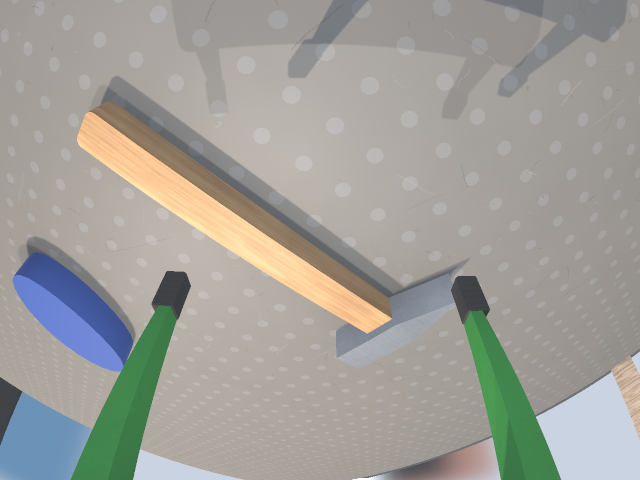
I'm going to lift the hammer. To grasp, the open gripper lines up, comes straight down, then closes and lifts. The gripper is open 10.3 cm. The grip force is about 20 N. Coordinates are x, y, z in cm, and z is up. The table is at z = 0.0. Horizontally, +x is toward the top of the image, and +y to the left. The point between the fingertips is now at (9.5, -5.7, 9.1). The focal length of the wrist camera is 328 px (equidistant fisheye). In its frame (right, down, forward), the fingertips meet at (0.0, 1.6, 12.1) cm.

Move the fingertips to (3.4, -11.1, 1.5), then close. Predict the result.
A finger hits the hammer on the way in.
